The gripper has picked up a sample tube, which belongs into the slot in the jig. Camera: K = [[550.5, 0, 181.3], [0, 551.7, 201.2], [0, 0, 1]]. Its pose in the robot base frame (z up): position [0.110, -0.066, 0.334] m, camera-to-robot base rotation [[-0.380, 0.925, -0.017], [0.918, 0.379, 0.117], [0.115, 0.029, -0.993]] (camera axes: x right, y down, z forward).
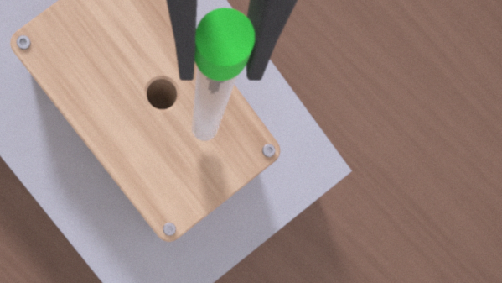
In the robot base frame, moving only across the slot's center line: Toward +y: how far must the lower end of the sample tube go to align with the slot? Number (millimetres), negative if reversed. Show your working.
Move to the right ≈ -15.8 mm, along [-0.38, 0.92, 0.00]
Move toward the bottom of the picture ≈ -14.9 mm, along [0.92, 0.38, 0.00]
y: -15.8 × 0.92 + -14.9 × 0.38 = -20.2 mm
=> -20.2
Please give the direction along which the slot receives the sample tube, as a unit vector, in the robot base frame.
[0.00, 0.00, -1.00]
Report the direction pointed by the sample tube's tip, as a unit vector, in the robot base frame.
[0.03, 0.14, -0.99]
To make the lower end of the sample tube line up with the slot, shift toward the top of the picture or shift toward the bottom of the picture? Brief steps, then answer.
Tip at (204, 128), slot at (162, 93)
Gap along the axis ≈ 11.1 mm
Pushed straight in, it lands at (200, 131)
Its miss has a component of 36.6 px toward the bottom of the picture
Scale that way ≈ 2.46 px/mm
Offset = 36.6 / 2.46 = 14.9 mm
=> up
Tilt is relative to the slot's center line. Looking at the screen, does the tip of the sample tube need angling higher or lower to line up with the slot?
Higher
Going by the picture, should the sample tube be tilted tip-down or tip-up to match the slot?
tip-up
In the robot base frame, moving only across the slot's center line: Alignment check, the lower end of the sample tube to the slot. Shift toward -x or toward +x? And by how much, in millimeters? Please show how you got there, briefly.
Move to the right ≈ -15.8 mm, along [-0.38, 0.92, 0.00]
Move toward the bottom of the picture ≈ -14.9 mm, along [0.92, 0.38, 0.00]
x: -15.8 × -0.38 + -14.9 × 0.92 = -7.7 mm
=> 7.7 mm -x
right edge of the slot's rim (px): (177, 94)
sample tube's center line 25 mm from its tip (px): (207, 114)
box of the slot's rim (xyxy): [146, 78, 177, 109]
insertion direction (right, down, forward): [-0.12, -0.03, 0.99]
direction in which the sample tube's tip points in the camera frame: [0.00, 0.05, 1.00]
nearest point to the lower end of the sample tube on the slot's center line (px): (164, 89)
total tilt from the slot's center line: 8°
